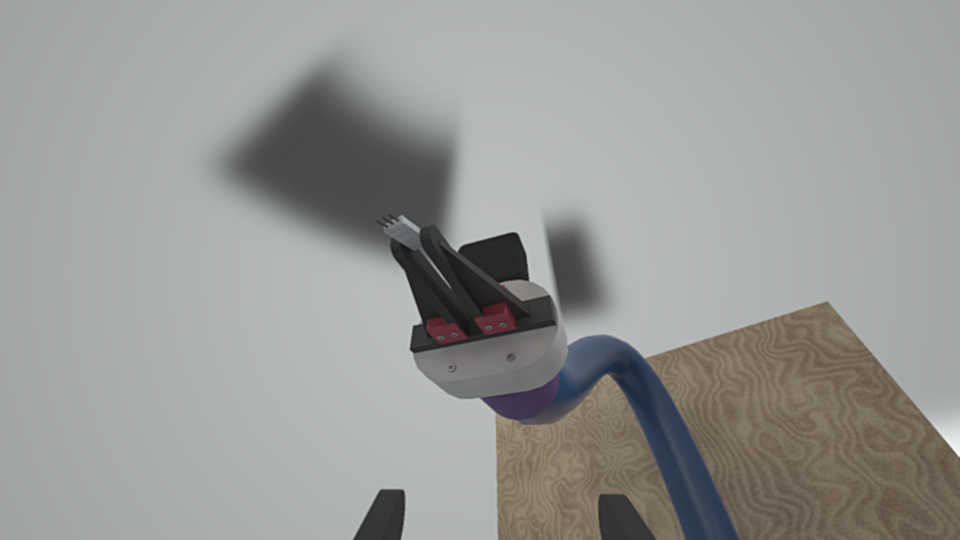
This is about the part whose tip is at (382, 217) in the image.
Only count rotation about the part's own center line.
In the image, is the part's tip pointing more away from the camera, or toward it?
Toward

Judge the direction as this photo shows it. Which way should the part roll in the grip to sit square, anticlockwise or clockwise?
Clockwise
